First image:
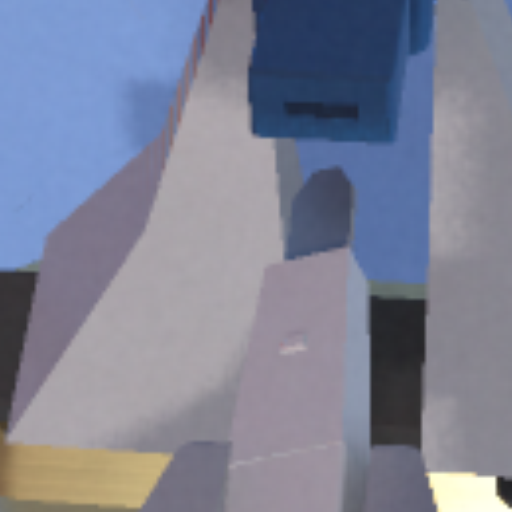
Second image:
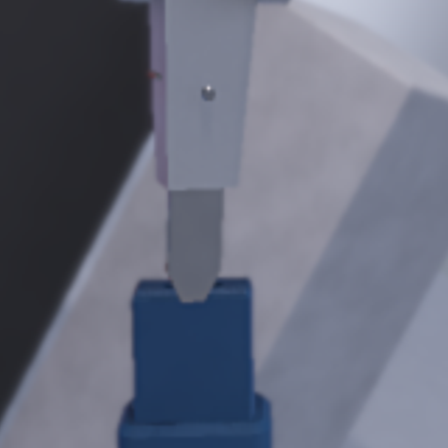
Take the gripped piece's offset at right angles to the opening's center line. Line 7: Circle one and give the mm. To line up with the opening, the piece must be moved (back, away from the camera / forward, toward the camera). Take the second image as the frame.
Back, away from the camera, 5.4 mm

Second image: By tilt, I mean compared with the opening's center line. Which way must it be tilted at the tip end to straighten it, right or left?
right

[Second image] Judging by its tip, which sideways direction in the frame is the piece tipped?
Left
